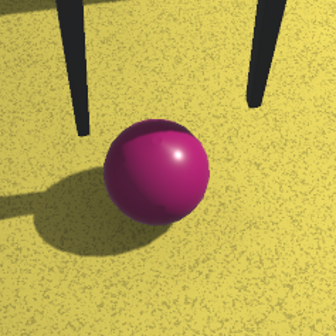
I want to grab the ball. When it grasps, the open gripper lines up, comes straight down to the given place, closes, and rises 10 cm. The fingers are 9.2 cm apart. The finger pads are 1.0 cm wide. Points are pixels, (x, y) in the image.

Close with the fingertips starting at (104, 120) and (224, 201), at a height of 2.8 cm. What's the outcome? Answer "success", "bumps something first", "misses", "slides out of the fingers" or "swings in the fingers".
success
